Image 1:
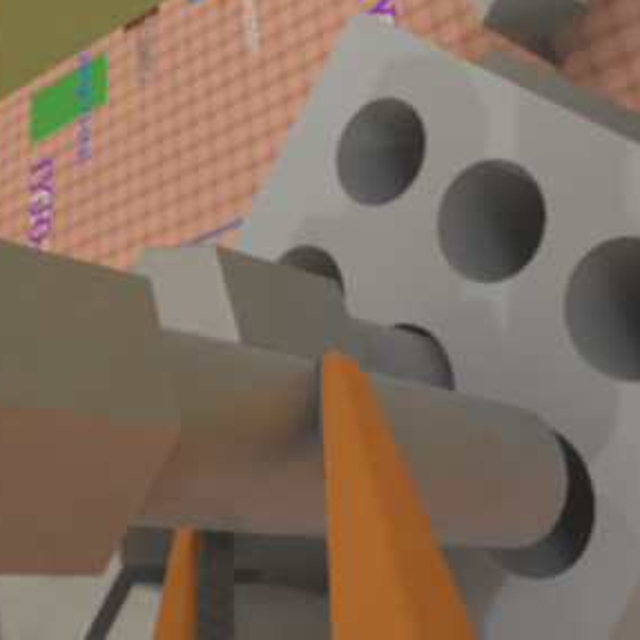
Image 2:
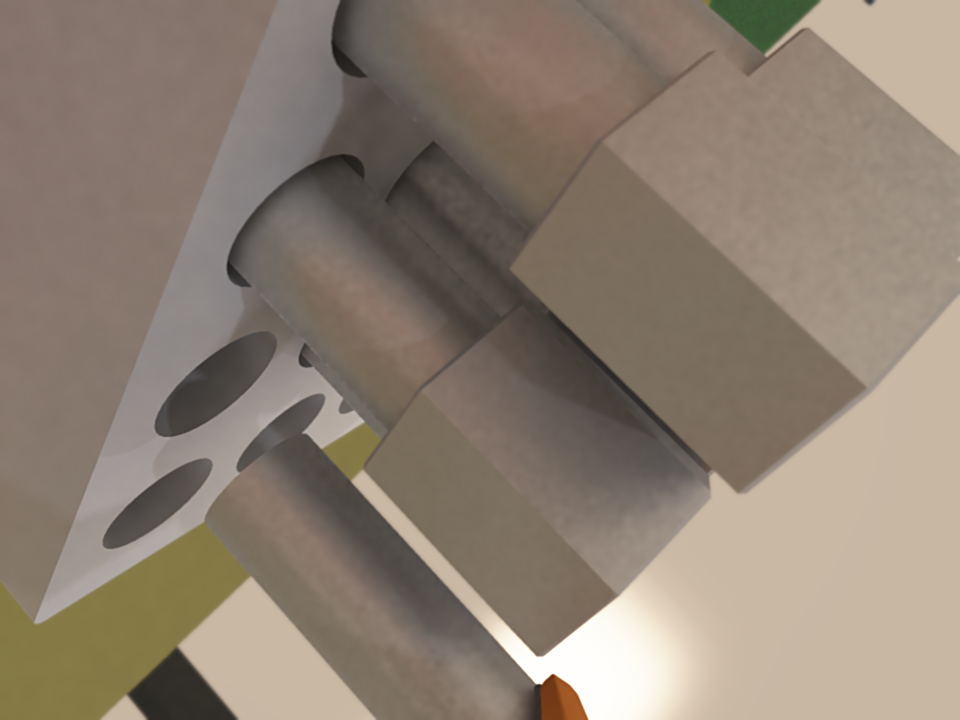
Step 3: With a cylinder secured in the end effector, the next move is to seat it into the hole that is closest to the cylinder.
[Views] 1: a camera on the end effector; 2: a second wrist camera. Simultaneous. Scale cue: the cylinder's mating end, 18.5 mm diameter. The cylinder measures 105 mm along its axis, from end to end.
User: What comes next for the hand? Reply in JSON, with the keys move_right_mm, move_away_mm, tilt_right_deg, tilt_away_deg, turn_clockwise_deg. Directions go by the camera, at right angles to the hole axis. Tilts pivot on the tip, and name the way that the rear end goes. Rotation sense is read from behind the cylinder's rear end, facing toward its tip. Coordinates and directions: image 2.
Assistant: {"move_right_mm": 4.6, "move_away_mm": -2.4, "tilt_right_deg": 0, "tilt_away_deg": 0, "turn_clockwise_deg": 0}
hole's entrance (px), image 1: x=529, y=498
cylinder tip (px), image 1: x=506, y=473
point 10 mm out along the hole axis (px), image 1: x=493, y=494
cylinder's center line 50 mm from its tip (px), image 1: x=269, y=440
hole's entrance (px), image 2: x=218, y=384
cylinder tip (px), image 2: x=258, y=479
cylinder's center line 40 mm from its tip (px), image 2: x=452, y=695
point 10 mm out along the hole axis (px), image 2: x=263, y=434
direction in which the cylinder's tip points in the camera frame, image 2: [-0.69, -0.70, 0.17]
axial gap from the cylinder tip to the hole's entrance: 13.8 mm
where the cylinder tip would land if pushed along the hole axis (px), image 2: x=196, y=410
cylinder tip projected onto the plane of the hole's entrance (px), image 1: x=555, y=480
